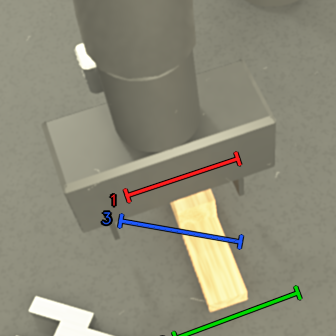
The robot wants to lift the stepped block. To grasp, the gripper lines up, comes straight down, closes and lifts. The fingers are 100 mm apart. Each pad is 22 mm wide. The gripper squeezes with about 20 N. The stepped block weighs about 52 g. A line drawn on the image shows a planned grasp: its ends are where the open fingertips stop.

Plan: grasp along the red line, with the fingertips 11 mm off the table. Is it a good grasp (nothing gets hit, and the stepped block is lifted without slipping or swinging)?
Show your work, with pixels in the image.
Open fingertips: [127, 195] and [237, 158]
Way in: clear.
The fingers overlap it by 28 mm from their tips.
Width at the pads: 30 mm
Once gripped, the pads press on it head-on.
Weight: about 52 g
Center of mass: [197, 219], 42 mm horizontally from the middle of where it's gripped
The pads can hold that.
Answer: Yes.
